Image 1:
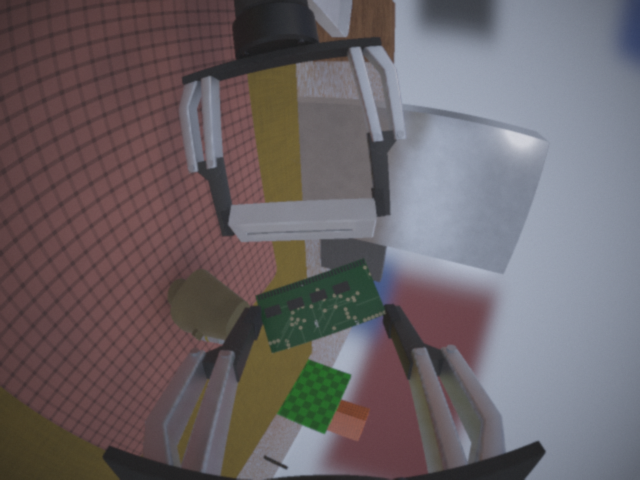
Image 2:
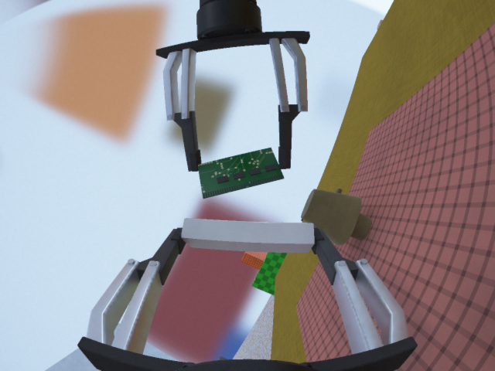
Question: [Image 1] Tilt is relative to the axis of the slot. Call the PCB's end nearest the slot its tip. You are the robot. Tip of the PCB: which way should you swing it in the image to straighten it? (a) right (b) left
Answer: a

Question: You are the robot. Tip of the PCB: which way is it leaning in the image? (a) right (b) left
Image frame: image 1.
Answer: b

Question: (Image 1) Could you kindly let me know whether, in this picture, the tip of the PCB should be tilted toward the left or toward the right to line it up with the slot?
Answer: The tip should be tilted toward the right.

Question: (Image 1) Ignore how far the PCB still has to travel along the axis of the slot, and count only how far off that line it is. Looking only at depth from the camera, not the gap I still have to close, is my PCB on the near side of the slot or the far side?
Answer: It's on the near side.

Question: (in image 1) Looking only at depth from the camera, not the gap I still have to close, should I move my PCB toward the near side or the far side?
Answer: Toward the far side.

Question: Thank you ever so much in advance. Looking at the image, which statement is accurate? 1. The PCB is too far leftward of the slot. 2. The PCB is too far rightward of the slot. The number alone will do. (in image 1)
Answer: 2

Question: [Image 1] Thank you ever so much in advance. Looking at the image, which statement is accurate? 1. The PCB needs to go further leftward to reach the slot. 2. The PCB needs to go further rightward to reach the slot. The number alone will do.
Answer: 1

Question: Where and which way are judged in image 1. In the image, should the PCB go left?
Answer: Yes
